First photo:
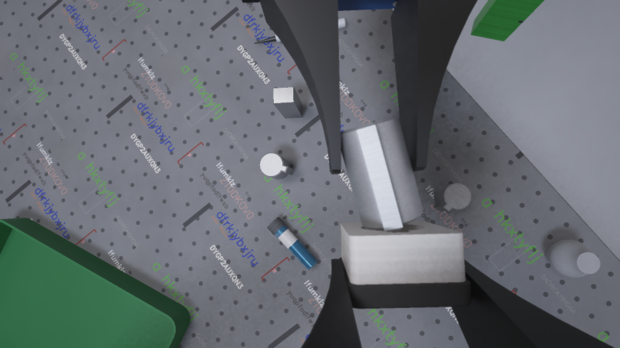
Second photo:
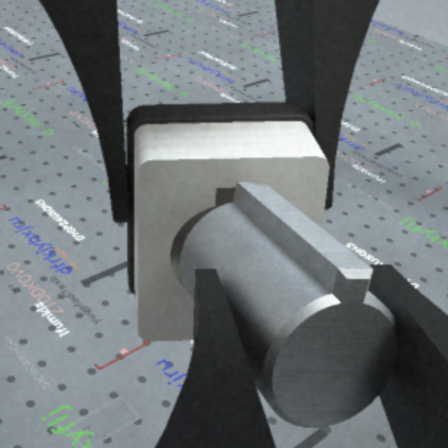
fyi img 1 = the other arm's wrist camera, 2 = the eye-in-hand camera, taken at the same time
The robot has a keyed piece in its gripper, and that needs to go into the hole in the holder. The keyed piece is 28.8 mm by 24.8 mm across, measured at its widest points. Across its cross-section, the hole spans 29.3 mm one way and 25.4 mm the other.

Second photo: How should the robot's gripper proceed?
Tilt the keyed piece's tail end 16° to the left and 4° away from the viewer, pivoting on its leading end. Twist it 12° anticlockwise, as seen from its tail end. Move the keyed piece 0.9 mm to the left and 2.4 mm away from the viewer. Then guide it straight in.
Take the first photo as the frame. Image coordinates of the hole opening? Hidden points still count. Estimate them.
(391, 227)
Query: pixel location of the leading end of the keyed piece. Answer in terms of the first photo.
(392, 219)
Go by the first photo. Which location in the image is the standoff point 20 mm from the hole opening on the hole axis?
(389, 178)
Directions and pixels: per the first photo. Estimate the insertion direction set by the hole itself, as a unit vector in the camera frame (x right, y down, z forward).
[0.03, 1.00, -0.05]
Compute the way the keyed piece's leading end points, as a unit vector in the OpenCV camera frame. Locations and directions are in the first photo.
[0.28, 0.96, 0.09]
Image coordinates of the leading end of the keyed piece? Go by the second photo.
(233, 254)
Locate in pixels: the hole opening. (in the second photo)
(228, 254)
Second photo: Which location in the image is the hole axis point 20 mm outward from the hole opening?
(246, 317)
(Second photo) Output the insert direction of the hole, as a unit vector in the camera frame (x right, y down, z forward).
[-0.02, -0.40, 0.92]
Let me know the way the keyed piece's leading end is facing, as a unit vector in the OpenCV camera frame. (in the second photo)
[-0.27, -0.25, 0.93]
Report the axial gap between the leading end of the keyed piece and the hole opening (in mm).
3.5 mm
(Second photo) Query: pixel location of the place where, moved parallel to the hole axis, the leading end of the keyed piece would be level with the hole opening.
(230, 244)
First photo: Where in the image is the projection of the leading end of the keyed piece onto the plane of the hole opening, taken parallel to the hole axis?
(392, 227)
